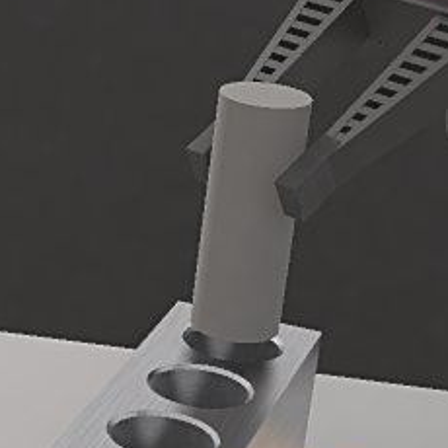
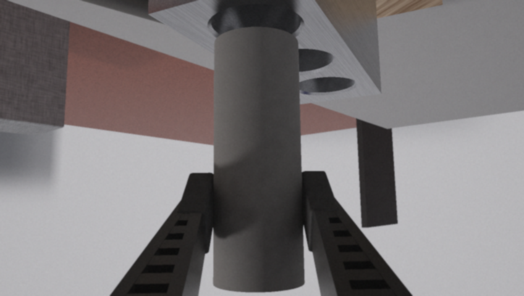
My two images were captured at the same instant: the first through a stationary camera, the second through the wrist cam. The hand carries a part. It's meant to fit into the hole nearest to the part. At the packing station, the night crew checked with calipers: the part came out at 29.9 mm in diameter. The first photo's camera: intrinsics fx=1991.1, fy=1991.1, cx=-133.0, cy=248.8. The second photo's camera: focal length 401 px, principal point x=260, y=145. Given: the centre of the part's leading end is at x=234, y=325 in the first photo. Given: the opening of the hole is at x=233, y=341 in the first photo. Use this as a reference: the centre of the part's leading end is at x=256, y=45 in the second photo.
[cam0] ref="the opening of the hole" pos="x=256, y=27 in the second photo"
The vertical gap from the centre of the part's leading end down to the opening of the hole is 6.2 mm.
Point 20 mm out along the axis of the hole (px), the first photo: x=240, y=287
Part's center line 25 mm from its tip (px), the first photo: x=243, y=256
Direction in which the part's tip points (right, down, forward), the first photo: [-0.06, 0.93, 0.35]
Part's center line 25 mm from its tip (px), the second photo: x=257, y=113
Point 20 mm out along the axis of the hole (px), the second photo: x=256, y=81
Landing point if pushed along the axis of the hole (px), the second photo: x=256, y=28
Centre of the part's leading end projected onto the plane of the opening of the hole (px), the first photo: x=232, y=342

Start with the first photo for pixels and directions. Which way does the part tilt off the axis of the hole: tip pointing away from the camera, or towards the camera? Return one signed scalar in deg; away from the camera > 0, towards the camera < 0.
0

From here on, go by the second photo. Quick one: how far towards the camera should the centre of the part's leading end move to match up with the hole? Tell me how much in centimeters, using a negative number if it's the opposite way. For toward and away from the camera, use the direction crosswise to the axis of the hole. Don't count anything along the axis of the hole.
0.06
